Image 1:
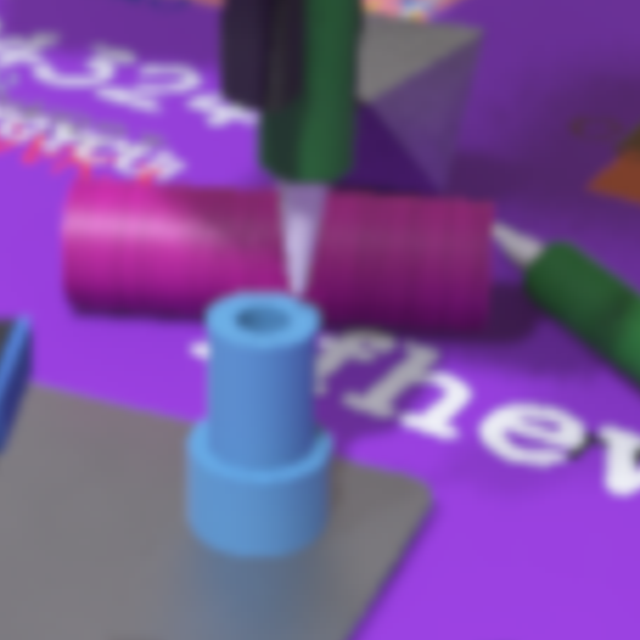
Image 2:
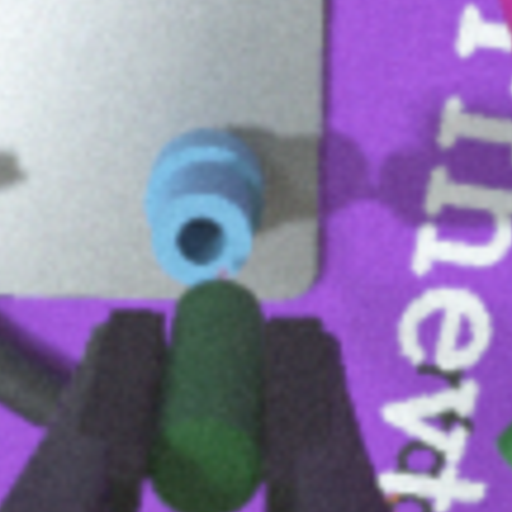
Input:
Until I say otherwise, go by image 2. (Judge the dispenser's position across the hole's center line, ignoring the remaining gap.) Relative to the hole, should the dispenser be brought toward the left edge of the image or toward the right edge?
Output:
It should be brought toward the left edge.
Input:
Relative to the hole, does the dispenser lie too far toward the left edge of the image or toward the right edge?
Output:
It lies too far toward the right edge.
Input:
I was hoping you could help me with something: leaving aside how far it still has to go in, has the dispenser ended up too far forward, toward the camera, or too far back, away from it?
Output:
back
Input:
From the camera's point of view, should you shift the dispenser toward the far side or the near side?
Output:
The near side
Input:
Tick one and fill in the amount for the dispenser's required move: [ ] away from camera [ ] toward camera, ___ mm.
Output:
Toward camera, 3 mm
